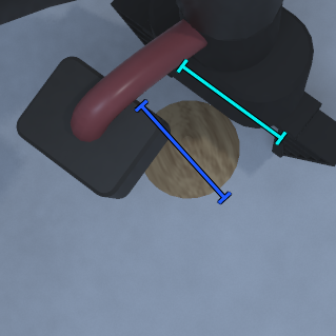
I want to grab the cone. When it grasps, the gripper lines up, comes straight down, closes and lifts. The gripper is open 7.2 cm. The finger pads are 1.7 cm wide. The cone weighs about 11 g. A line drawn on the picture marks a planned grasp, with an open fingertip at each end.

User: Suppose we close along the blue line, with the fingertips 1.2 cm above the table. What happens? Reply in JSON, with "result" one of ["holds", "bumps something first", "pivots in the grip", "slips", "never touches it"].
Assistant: {"result": "slips"}
